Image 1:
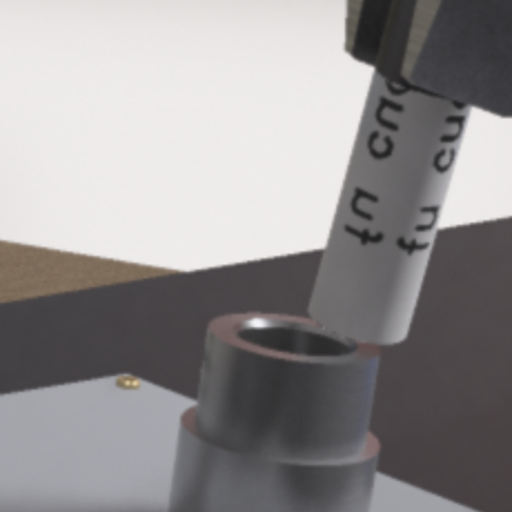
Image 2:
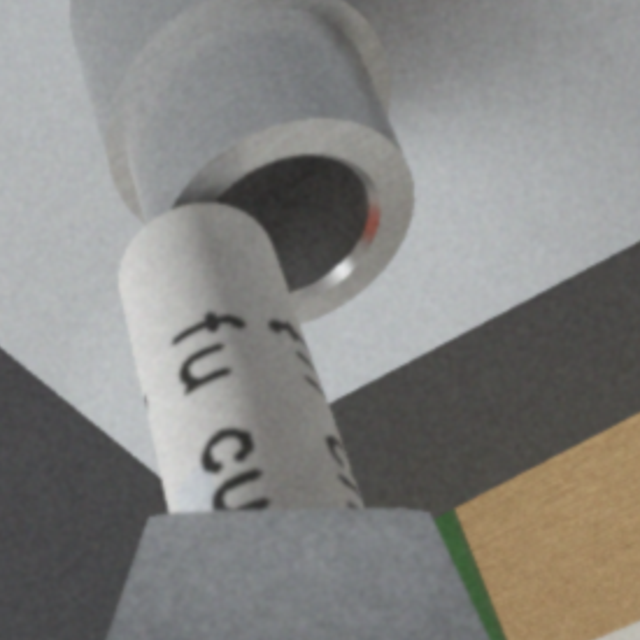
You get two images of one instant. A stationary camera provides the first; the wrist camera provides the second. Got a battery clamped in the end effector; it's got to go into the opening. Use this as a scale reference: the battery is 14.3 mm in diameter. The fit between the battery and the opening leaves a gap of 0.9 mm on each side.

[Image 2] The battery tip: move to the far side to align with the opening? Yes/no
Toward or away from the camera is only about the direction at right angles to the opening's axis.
yes

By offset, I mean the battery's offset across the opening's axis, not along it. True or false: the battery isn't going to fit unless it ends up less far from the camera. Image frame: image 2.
False

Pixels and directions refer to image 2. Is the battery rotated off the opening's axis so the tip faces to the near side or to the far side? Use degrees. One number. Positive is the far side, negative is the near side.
10

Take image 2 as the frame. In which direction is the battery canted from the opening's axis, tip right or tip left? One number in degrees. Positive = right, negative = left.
0

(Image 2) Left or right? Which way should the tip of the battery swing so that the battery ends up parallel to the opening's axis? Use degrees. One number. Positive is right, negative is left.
0
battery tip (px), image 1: (356, 324)
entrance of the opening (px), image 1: (294, 337)
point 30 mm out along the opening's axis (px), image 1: (326, 127)
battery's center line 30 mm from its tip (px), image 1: (412, 126)
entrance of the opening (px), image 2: (287, 237)
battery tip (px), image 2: (197, 274)
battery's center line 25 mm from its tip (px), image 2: (255, 477)
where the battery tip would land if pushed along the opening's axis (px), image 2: (191, 254)
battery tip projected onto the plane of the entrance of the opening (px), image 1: (354, 339)

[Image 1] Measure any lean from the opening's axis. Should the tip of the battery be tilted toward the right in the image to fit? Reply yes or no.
yes

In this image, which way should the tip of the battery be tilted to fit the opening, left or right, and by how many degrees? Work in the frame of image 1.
Right, 6 degrees

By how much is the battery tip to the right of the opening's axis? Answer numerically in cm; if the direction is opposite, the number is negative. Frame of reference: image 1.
0.8
